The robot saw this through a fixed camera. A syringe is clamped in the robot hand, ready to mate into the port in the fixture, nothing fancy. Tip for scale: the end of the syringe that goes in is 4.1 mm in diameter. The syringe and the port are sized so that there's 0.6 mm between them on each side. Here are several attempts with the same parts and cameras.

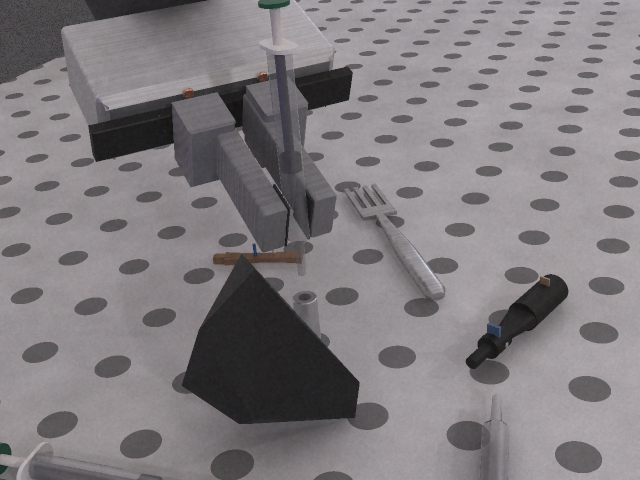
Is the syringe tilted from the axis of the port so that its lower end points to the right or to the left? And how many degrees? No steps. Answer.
0.0°
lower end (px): (302, 273)

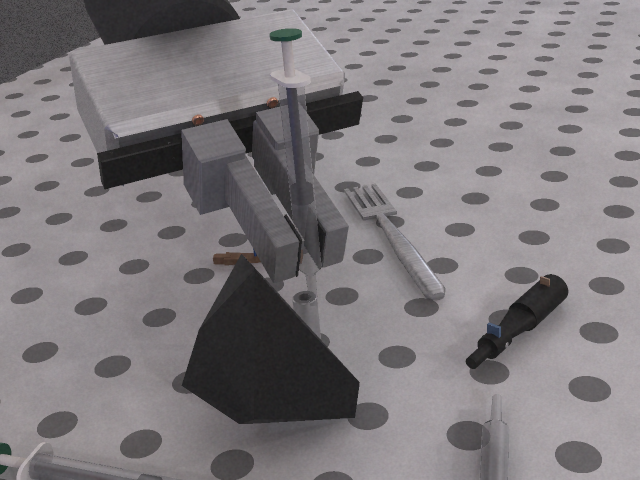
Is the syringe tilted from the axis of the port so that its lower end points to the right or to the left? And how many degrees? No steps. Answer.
right, 0.3°
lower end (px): (313, 303)

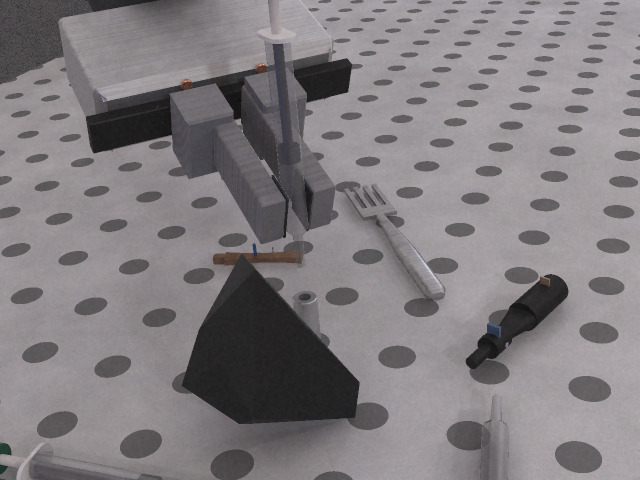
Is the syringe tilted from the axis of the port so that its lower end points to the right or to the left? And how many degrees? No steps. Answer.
0.0°
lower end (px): (301, 265)

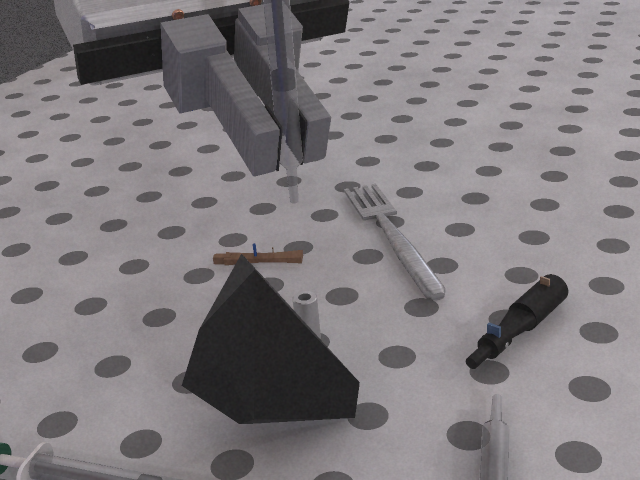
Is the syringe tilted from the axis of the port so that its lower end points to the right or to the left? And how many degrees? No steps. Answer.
left, 0.8°
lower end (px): (294, 201)

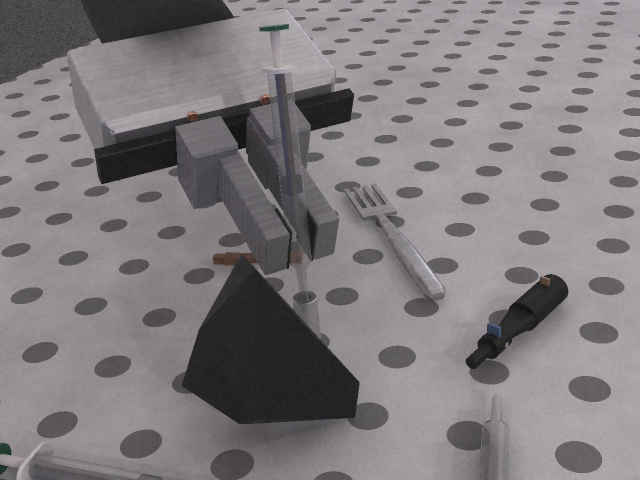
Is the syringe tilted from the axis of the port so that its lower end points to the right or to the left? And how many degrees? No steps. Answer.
right, 0.4°
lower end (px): (304, 301)
